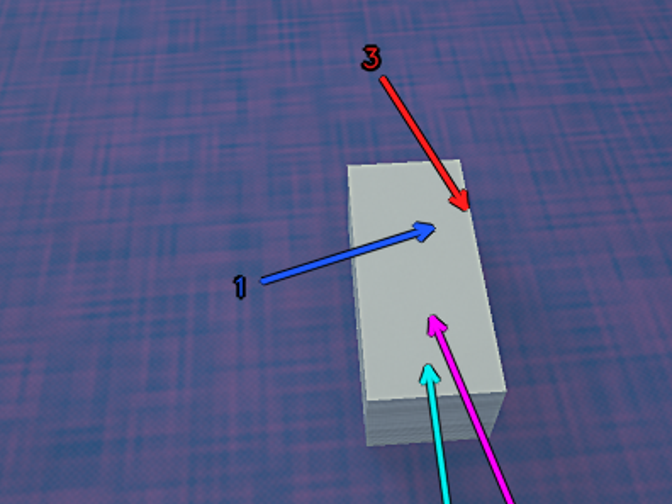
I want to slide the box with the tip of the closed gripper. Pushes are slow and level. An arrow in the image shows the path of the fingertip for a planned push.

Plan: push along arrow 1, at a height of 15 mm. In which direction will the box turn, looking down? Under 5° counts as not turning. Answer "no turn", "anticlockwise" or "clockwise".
clockwise
